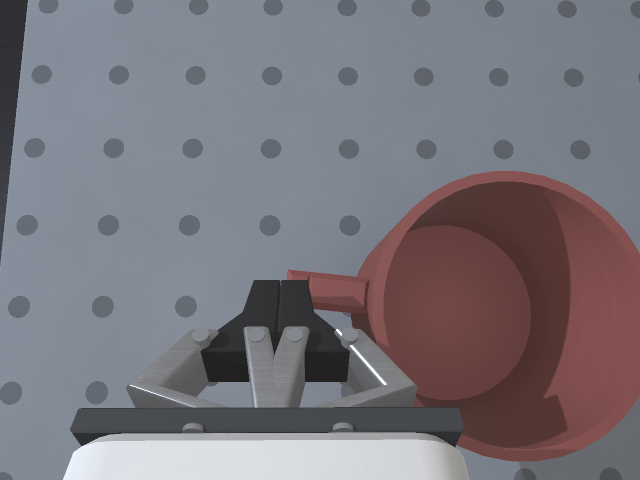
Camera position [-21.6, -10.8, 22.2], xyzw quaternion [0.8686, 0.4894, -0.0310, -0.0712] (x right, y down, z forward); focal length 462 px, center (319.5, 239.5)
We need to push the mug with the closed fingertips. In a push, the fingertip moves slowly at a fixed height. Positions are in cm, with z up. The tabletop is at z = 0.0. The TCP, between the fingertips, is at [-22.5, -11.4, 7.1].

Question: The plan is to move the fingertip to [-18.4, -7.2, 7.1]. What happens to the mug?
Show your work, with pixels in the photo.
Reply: The push goes from [281, 296] to [461, 337].
In the photo, it goes mostly right.
The center of mass is at [451, 308]. Projected to the push's height, it's at [486, 307].
The push's line passes below the center of mass.
Pushing right, below the center of mass, turns it counterclockwise.
Answer: It slides, and turns counterclockwise by about 30° (seen from above).

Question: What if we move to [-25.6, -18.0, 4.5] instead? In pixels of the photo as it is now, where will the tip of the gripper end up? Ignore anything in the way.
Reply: [92, 320]

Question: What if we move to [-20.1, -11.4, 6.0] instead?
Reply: [319, 358]
